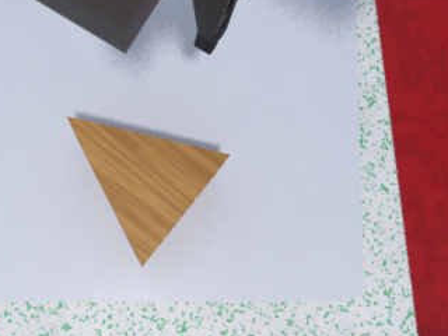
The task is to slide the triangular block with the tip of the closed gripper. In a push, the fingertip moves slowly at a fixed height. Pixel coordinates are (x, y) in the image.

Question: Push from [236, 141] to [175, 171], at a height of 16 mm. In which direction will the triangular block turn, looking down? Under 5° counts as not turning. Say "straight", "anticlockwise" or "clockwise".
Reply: clockwise
